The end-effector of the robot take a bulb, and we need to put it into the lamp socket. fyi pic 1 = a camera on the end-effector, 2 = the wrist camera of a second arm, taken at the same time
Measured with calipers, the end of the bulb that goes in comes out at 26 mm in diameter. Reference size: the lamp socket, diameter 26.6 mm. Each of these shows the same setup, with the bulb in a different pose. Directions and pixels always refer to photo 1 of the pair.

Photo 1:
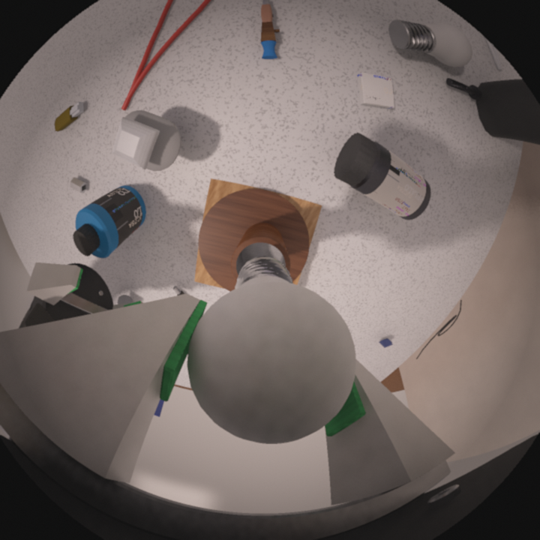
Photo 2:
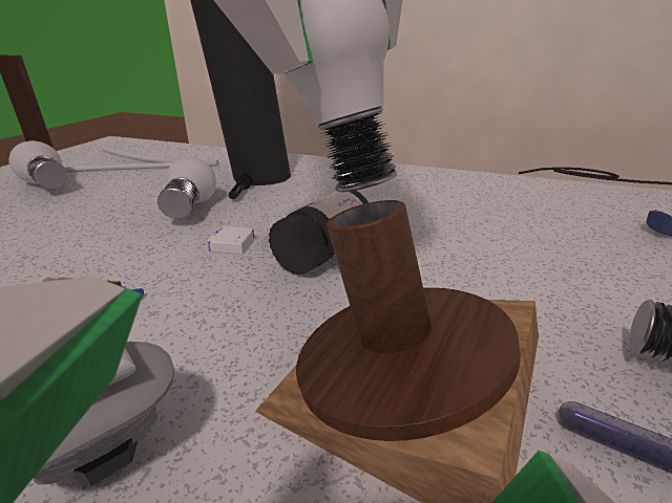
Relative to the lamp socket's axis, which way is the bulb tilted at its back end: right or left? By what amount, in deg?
Right, 2 deg
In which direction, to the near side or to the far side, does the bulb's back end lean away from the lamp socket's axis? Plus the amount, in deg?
Near side, 1 deg
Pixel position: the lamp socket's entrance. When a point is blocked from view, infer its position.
(260, 266)
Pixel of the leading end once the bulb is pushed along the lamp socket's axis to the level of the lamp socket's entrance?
(264, 271)

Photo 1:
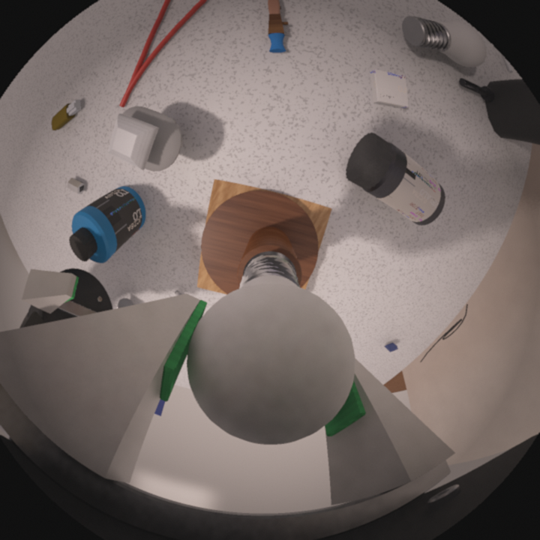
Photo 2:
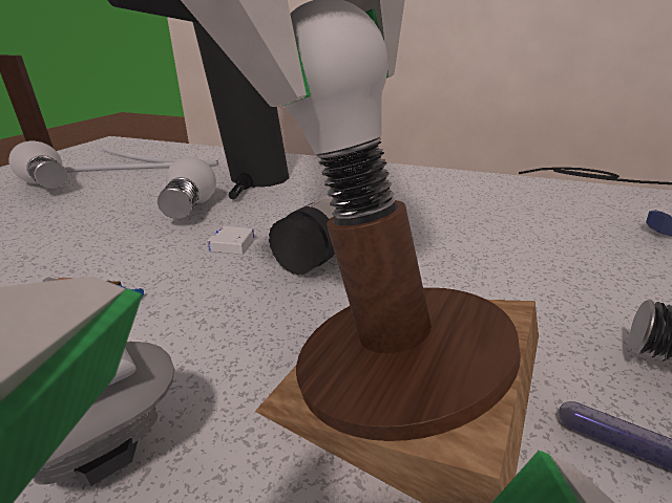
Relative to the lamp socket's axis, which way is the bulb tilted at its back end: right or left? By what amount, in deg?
0 deg
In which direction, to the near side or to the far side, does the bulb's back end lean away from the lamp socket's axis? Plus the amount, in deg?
0 deg
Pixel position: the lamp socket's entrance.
(269, 277)
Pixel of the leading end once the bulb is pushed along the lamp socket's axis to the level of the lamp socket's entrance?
(269, 277)

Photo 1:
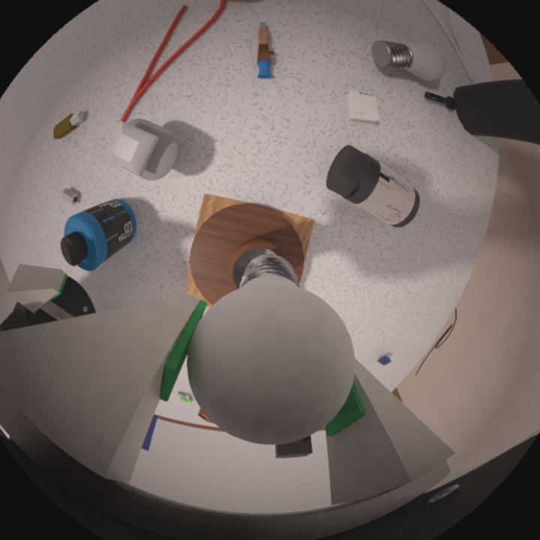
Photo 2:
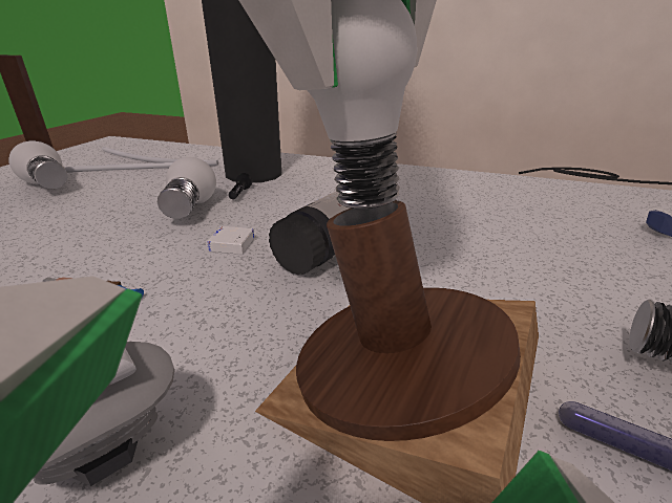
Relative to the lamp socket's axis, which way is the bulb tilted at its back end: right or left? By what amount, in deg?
Left, 5 deg
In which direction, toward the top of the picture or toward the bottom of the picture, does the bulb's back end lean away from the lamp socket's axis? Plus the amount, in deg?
Down, 10 deg
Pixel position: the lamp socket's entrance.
(258, 274)
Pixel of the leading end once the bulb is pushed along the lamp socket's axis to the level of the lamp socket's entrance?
(268, 276)

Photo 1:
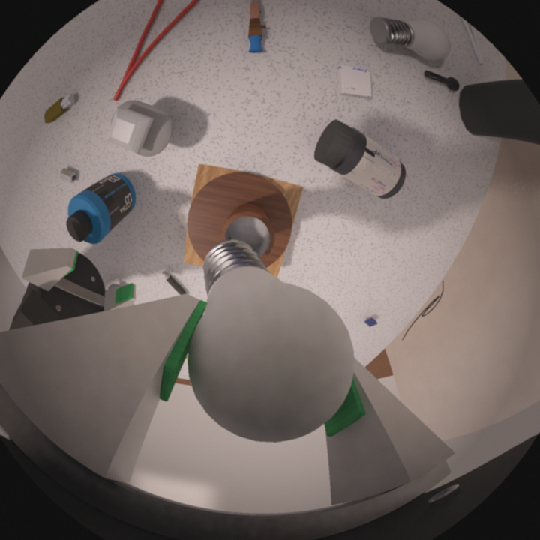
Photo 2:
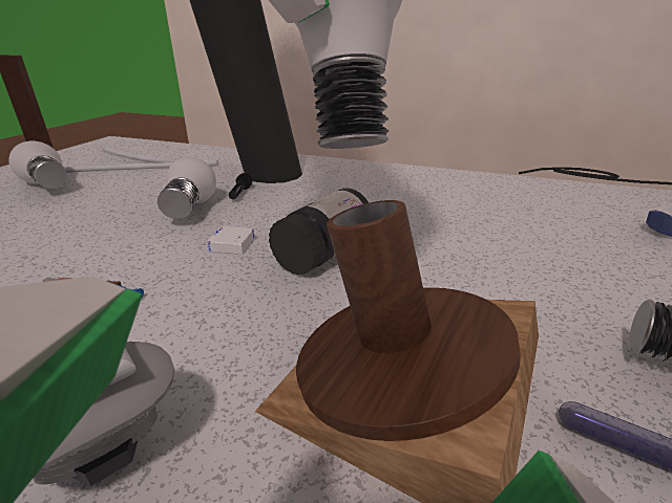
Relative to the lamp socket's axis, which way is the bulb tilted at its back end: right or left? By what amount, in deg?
Right, 16 deg
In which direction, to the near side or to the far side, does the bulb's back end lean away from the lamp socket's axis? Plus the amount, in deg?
Far side, 4 deg
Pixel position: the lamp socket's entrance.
(247, 239)
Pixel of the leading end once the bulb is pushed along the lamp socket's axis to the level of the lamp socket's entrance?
(234, 246)

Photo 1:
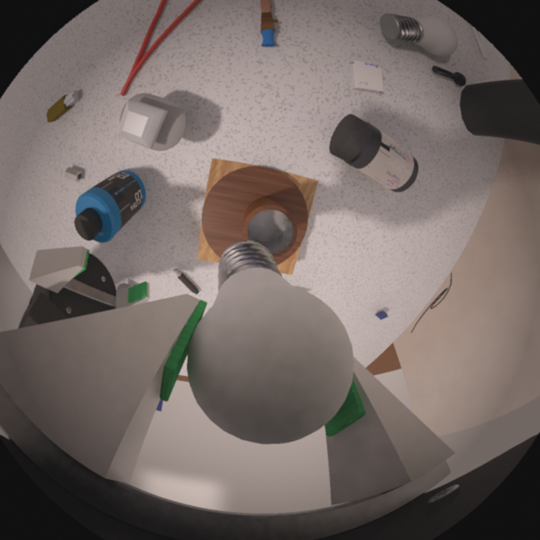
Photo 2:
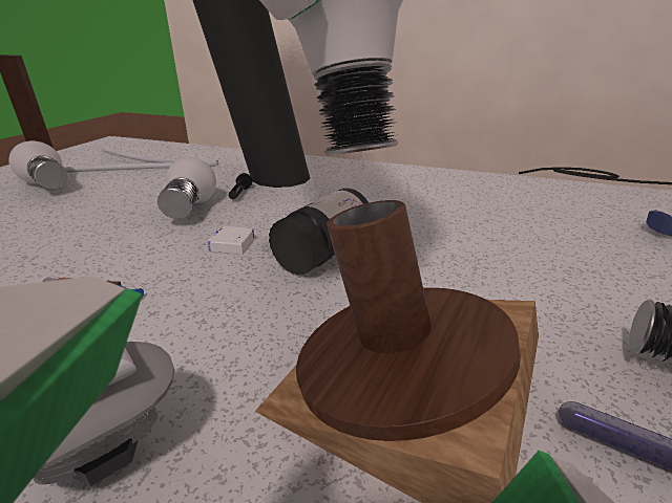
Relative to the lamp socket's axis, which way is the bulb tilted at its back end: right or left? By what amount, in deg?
Right, 6 deg
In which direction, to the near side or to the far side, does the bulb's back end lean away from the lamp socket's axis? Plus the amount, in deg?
Far side, 6 deg
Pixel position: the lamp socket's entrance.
(270, 232)
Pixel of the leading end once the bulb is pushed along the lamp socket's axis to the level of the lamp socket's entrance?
(246, 247)
